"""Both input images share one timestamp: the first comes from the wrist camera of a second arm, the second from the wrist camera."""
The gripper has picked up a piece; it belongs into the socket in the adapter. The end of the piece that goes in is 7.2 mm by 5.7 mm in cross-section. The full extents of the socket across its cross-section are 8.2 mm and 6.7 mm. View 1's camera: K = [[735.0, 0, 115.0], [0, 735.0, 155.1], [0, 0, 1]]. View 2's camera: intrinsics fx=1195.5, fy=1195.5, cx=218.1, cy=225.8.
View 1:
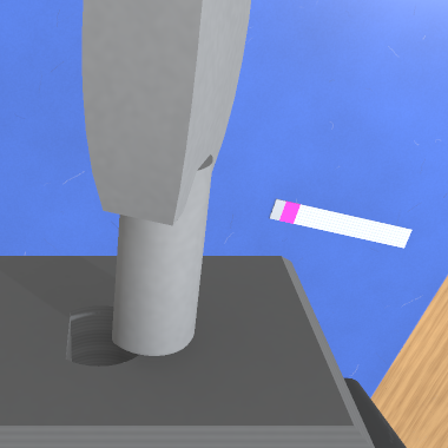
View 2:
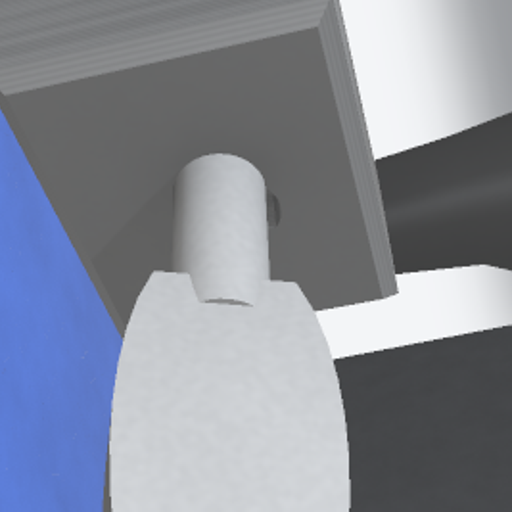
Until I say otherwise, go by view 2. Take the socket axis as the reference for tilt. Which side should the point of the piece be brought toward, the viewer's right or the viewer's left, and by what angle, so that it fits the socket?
The viewer's left, 2°
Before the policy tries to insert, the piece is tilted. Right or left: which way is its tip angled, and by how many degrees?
Right, 2 degrees
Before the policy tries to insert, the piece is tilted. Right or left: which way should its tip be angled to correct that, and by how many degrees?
Left, 2 degrees
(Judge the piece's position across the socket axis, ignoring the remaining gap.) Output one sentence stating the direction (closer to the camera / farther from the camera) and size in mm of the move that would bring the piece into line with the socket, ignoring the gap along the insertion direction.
Move it 4 mm farther from the camera.
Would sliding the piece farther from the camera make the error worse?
No
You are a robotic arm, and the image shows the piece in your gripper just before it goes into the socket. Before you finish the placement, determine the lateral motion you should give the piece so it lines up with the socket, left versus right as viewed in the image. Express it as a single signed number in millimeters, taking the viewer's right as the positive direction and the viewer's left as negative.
+1 mm
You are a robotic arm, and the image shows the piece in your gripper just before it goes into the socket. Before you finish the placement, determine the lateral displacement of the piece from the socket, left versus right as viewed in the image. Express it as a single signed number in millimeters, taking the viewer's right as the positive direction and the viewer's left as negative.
-1 mm
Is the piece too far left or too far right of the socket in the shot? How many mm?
Left, 1 mm
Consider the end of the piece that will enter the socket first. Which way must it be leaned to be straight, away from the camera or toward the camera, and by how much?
Toward the camera, 3°
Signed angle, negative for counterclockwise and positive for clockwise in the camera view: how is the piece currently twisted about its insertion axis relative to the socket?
21°
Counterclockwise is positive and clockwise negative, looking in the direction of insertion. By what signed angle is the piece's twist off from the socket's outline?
-21°
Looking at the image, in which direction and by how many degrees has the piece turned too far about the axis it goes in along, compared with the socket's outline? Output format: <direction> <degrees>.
clockwise 21
